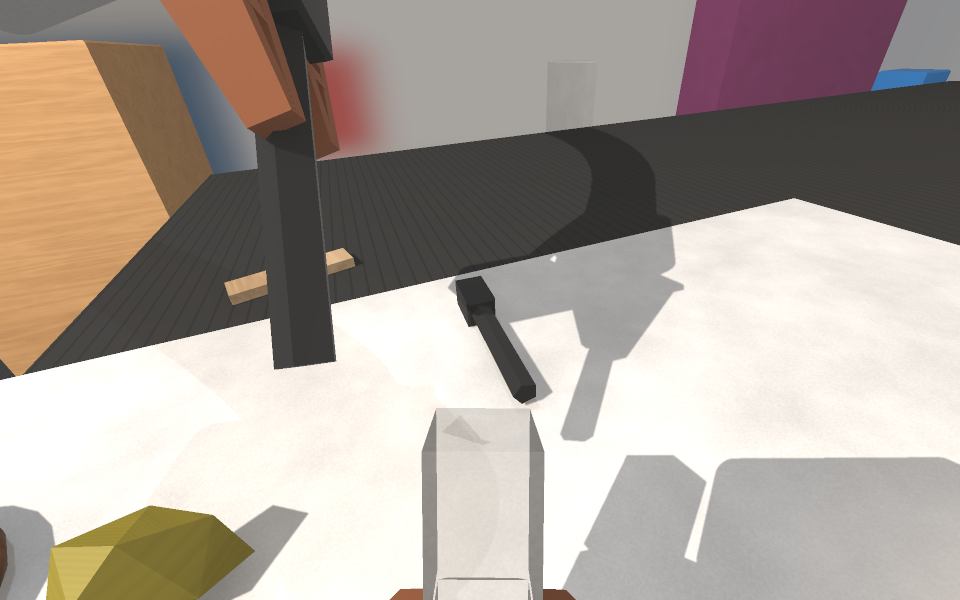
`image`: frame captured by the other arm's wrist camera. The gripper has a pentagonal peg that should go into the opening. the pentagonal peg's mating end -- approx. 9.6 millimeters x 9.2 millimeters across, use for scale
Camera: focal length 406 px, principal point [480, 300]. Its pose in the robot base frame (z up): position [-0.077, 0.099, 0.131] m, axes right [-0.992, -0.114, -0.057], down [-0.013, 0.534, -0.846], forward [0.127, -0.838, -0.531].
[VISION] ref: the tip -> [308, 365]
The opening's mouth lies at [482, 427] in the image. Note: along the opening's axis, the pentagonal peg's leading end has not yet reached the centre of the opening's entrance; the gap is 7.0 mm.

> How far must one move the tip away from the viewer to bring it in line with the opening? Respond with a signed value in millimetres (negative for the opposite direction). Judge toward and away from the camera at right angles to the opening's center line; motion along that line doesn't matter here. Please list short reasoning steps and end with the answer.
Tip at [308, 365], opening at [482, 427]
Gap along the axis ≈ 7.0 mm
Pushed straight in, it lands at [310, 407]
Its miss has a component of 32.5 px away from the viewer
Scale that way ≈ 2.32 px/mm
Offset = 32.5 / 2.32 = 14.0 mm
So: -14.0
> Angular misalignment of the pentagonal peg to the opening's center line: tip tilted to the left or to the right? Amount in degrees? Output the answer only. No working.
right, 5°
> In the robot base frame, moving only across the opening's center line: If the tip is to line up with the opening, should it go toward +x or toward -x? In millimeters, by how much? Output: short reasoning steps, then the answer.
Move to the right ≈ 25.5 mm, along [-0.94, -0.30, -0.16]
Move away from the viewer ≈ -14.0 mm, along [0.34, -0.83, -0.44]
x: 25.5 × -0.94 + -14.0 × 0.34 = -28.7 mm
So: -x, 28.7 mm
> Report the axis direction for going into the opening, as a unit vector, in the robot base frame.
[0.00, 0.47, -0.88]
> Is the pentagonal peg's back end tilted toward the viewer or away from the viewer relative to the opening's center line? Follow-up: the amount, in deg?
away, 13°
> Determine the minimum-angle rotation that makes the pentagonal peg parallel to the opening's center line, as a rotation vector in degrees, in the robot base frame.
[-10, -8, -4]
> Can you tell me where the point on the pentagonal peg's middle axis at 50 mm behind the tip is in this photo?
[282, 79]
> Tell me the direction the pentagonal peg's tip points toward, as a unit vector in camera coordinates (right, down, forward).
[0.14, 0.98, -0.12]
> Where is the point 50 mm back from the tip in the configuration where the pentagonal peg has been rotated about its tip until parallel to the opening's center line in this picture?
[298, 40]
